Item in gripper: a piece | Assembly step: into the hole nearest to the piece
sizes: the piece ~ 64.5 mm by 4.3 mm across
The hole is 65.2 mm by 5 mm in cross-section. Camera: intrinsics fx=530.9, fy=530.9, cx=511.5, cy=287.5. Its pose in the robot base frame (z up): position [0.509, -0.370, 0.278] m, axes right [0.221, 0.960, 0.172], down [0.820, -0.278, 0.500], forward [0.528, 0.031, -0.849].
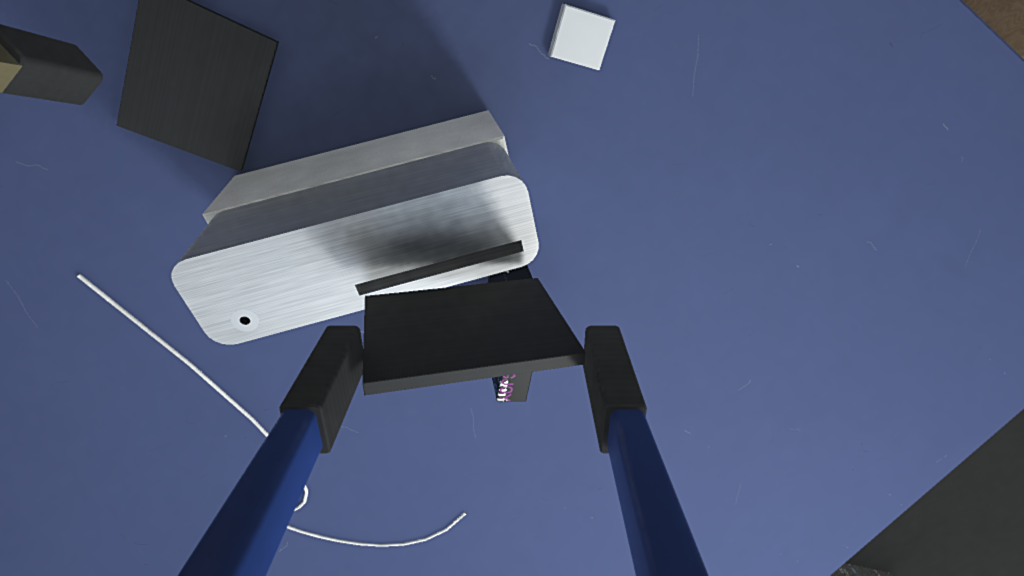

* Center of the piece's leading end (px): (454, 291)
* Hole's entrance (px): (440, 267)
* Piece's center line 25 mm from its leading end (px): (464, 324)
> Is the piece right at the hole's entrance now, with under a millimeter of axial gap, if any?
No
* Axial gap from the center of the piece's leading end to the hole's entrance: 9.0 mm
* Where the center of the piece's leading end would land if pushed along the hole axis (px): (452, 279)
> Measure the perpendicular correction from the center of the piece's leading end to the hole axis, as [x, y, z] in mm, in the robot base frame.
[-6.5, -3.0, 0.0]
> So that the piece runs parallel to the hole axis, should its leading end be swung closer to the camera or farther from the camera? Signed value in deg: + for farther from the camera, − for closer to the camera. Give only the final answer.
-4
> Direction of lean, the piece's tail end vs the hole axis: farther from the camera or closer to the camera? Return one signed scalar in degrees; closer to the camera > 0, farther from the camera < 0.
4
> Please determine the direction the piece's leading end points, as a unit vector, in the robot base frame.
[0.05, -0.07, -1.00]
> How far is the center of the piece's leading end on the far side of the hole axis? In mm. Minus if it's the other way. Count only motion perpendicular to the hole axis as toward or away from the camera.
5.9
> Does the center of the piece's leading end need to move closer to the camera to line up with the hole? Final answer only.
Yes
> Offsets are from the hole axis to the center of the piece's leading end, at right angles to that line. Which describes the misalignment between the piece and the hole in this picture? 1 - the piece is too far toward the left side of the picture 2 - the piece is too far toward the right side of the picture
2
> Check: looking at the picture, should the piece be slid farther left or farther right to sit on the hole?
Farther left
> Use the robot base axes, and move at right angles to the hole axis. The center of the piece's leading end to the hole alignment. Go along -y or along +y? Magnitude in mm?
3.0 mm -y
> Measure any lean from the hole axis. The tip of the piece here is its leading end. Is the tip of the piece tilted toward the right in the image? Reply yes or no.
no
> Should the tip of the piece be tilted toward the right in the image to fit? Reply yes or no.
yes
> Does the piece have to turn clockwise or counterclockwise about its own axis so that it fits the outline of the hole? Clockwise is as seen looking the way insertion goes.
Counterclockwise
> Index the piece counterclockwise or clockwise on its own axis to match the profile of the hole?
Counterclockwise
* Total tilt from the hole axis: 5°
